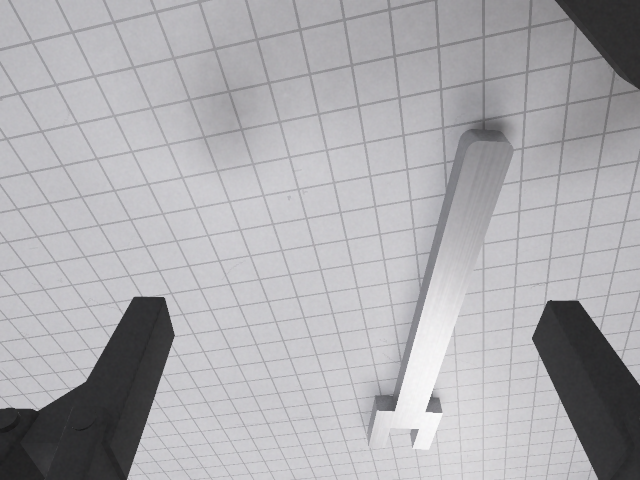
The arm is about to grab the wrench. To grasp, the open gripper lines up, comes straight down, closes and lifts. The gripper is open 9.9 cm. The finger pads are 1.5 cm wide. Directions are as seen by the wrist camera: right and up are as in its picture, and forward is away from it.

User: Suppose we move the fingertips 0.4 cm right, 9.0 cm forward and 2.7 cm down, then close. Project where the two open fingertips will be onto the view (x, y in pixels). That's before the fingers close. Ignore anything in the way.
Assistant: (241, 343) and (455, 345)

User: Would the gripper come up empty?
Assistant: No

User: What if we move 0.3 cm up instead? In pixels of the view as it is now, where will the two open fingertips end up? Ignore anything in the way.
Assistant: (170, 305) and (539, 308)

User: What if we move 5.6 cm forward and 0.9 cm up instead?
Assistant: (216, 270) and (471, 272)

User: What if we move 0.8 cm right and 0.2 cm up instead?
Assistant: (199, 310) and (568, 313)
